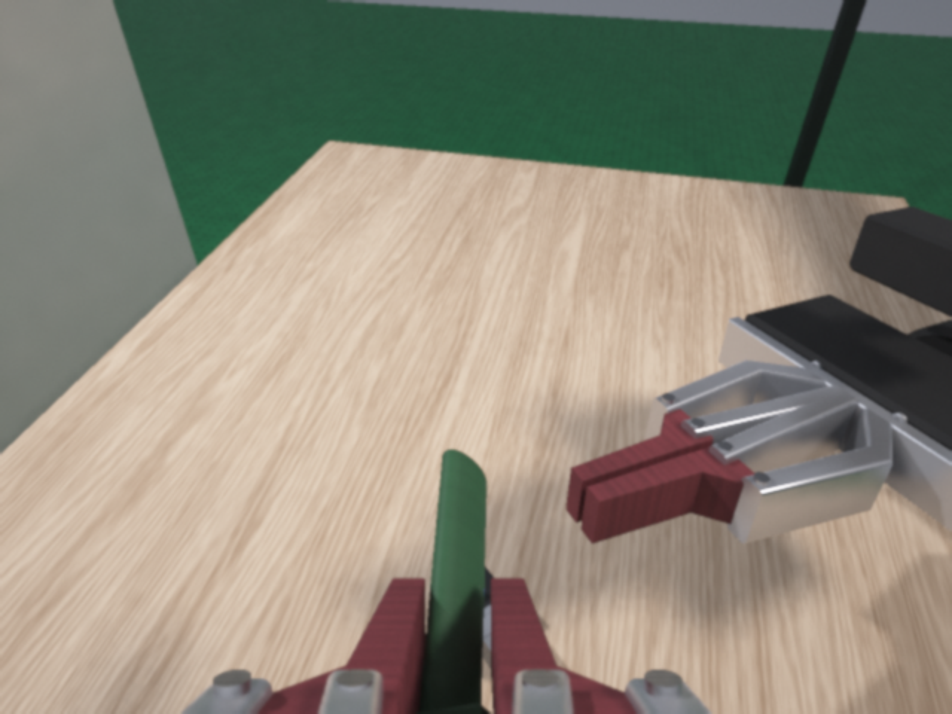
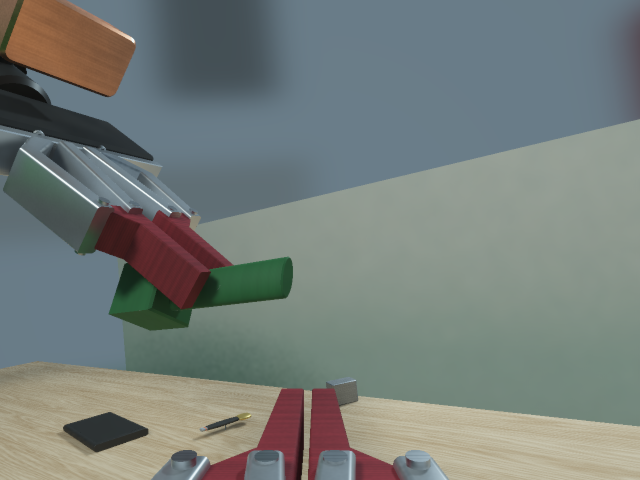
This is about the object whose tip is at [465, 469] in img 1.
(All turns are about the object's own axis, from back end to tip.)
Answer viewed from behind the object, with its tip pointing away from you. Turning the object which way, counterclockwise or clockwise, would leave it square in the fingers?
Clockwise
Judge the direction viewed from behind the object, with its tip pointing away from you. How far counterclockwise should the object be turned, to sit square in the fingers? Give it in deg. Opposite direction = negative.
-27
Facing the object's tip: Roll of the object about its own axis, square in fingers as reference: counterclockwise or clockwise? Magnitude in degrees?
Clockwise, 27°
